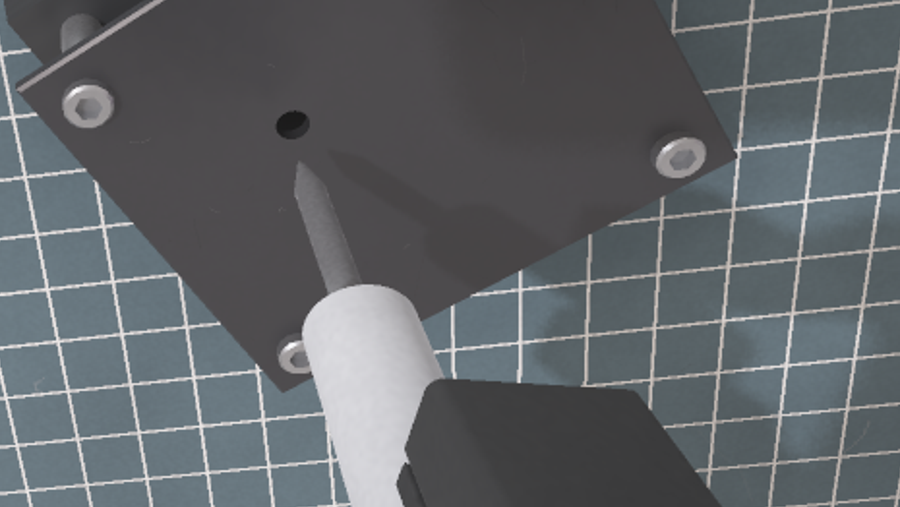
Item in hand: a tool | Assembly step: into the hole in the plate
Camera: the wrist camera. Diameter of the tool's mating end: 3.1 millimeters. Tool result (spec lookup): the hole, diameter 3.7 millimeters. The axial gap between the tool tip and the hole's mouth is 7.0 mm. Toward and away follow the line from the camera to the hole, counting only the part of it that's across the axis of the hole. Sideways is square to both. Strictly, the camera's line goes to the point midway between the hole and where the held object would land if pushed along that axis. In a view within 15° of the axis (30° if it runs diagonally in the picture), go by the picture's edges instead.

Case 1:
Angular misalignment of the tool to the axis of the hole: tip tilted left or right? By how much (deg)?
1 degree right
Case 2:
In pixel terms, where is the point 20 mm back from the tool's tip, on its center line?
(349, 299)
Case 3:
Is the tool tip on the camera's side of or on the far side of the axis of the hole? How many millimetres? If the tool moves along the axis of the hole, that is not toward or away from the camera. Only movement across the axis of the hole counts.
0.4 mm to the camera's side
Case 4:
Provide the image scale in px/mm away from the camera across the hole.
7.7
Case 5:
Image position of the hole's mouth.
(292, 125)
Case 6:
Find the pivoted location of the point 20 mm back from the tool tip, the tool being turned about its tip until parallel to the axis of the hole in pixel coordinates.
(351, 298)
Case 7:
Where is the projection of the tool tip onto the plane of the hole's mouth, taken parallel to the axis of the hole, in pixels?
(285, 124)
